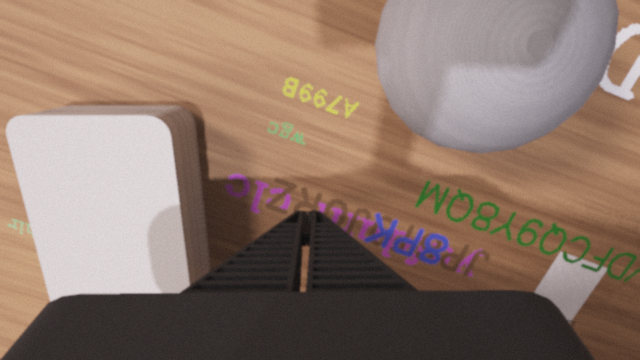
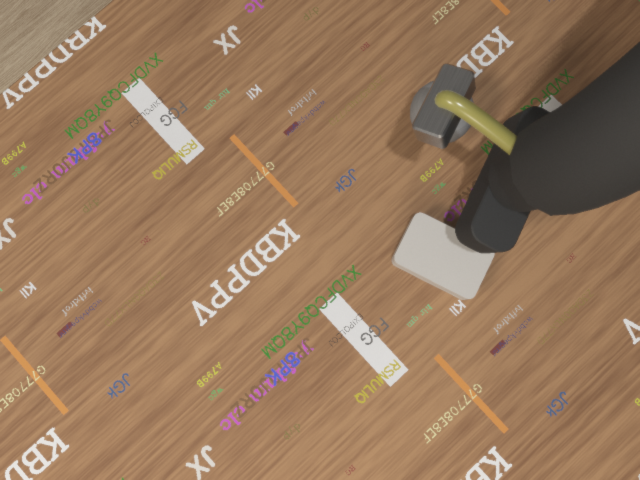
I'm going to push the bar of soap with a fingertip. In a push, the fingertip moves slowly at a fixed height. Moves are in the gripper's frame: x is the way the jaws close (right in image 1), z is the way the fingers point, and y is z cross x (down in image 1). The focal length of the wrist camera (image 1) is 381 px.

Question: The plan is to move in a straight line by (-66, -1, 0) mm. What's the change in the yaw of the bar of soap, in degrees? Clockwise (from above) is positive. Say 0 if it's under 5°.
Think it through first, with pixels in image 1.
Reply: The push goes from (308, 216) to (143, 216).
In image 1, it goes mostly left.
The center of mass is at (124, 218). Projected to the push's height, it's at (129, 214).
The push's line passes through the center of mass.
Pushing left, through the center of mass, slides it with almost no turn.
Answer: 0
